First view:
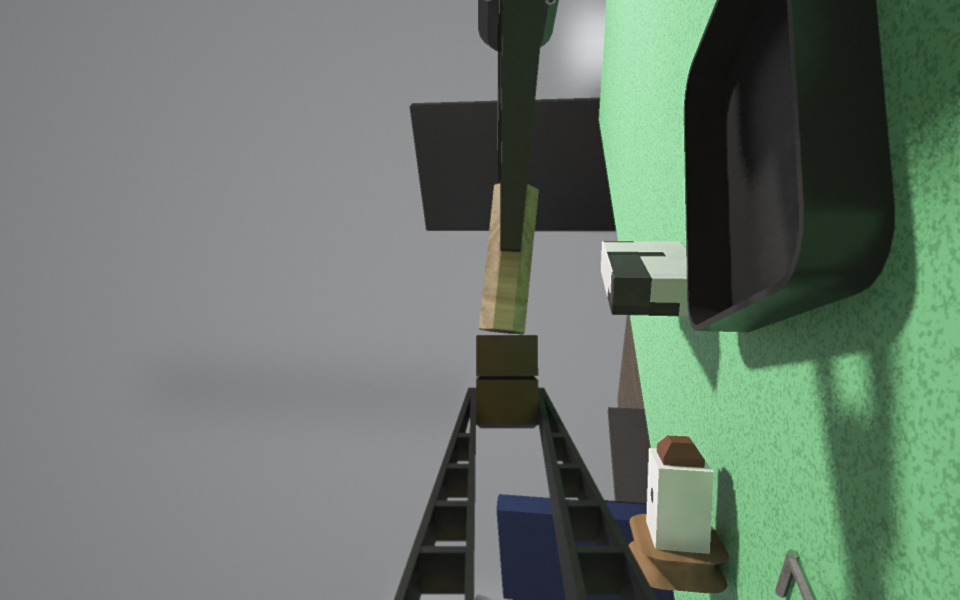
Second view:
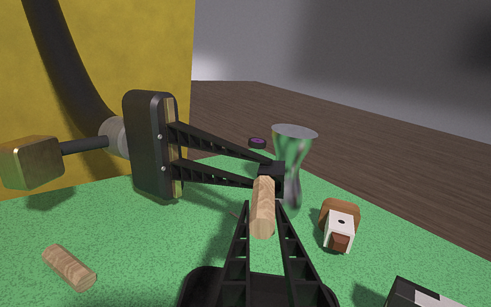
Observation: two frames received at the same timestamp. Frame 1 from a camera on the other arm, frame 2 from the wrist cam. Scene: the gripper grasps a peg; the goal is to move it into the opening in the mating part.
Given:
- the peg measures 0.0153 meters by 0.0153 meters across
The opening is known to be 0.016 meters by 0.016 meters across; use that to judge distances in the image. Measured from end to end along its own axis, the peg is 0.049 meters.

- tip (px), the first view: [501, 331]
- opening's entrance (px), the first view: [505, 334]
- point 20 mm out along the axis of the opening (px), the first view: [505, 277]
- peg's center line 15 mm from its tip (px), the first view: [505, 287]
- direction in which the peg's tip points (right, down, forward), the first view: [-0.11, 0.99, -0.13]
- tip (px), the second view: [264, 184]
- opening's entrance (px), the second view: [270, 186]
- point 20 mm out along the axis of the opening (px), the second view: [268, 198]
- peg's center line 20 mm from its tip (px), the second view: [263, 200]
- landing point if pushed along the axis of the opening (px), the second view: [264, 183]
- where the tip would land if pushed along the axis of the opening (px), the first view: [501, 334]

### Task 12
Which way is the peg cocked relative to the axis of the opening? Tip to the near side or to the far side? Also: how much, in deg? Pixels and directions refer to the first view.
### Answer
4° to the near side

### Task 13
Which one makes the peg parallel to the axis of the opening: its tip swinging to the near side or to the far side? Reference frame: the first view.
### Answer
far side

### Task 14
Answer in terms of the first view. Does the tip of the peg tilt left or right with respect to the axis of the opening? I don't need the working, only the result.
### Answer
left

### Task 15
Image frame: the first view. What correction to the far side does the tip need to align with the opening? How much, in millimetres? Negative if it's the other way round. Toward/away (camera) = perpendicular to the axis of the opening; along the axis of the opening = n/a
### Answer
4.6

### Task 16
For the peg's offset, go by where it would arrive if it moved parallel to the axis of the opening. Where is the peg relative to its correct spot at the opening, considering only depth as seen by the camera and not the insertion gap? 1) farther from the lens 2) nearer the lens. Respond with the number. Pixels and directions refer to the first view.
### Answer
2

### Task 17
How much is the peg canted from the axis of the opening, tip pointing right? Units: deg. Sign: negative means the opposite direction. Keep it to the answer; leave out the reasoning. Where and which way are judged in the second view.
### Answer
-5

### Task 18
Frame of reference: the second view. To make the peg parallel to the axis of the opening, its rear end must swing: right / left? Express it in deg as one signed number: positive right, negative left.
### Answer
-5
